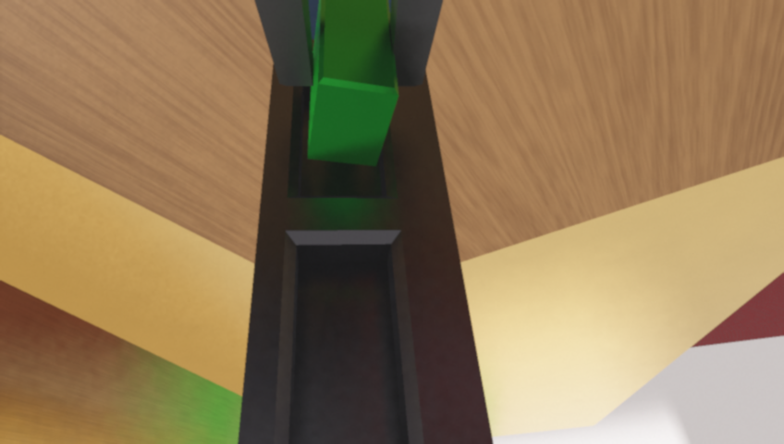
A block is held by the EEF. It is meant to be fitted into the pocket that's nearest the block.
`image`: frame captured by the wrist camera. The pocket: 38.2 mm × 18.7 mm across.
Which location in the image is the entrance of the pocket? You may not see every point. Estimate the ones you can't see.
(341, 124)
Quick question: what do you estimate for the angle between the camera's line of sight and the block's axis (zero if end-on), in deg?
48
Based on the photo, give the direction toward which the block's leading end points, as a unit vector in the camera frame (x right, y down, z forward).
[-0.24, 0.55, 0.80]
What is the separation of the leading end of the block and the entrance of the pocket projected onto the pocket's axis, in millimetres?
1
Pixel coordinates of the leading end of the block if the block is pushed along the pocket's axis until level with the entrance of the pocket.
(341, 112)
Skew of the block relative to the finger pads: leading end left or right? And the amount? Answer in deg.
11° left
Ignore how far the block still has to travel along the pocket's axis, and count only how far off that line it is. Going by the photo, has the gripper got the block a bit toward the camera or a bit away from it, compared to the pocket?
A bit away from the camera, 4 mm.
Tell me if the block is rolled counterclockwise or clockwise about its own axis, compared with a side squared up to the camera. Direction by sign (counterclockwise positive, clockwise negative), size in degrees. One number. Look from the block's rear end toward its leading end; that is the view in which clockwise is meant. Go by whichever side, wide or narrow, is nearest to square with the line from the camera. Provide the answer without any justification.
8
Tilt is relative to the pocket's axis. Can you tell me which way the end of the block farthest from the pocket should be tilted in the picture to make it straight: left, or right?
Left
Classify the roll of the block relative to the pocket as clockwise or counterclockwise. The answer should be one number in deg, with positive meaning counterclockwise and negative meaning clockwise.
-1
